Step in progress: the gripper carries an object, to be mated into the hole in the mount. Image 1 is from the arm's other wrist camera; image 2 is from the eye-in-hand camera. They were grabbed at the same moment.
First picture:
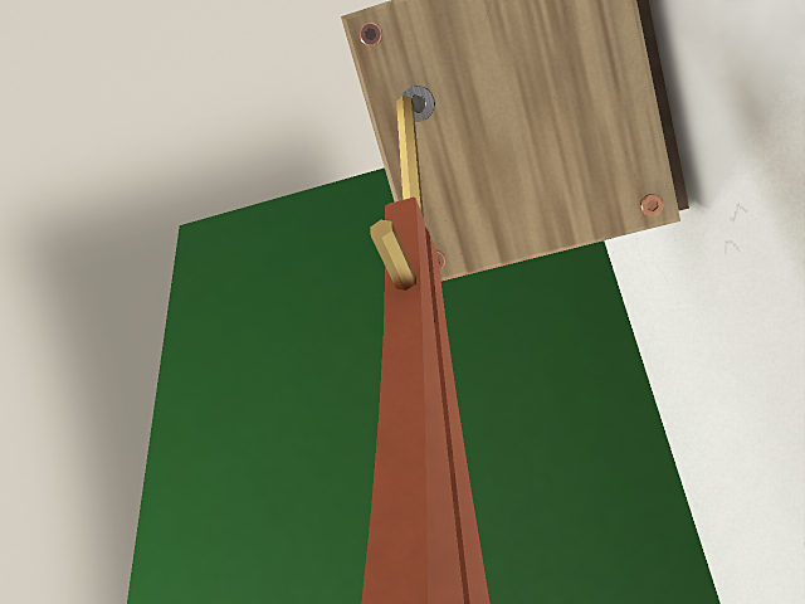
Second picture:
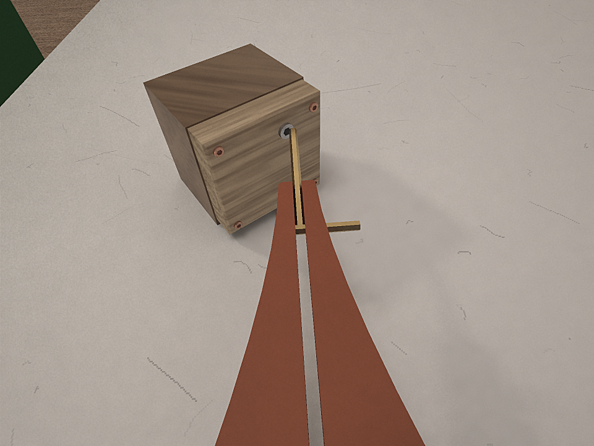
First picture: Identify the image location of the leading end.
[404, 102]

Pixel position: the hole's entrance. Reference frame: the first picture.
[416, 104]

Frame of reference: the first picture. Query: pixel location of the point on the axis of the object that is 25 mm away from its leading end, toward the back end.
[411, 178]

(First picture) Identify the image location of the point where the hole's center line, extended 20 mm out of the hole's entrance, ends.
[406, 108]

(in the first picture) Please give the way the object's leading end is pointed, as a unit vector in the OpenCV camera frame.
[-0.04, -0.75, 0.66]

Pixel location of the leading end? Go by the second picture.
[292, 130]

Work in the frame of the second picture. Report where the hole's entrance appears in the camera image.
[287, 131]

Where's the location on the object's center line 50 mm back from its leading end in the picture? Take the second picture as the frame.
[299, 210]

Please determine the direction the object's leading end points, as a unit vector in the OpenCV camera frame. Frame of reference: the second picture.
[-0.04, -0.75, 0.66]

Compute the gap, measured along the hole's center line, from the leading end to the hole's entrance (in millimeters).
3 mm

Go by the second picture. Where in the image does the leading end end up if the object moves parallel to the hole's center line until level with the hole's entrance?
[288, 127]

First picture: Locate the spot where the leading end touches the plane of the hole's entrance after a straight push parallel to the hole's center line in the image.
[406, 101]

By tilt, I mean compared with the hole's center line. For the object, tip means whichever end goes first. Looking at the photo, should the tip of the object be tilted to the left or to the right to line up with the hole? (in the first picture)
To the right.

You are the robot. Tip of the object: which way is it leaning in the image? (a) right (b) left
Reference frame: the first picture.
b

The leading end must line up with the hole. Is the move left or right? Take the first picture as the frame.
right

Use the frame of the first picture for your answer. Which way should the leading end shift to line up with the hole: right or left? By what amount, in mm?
right, 2 mm

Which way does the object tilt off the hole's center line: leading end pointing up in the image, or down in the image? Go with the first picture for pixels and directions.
up
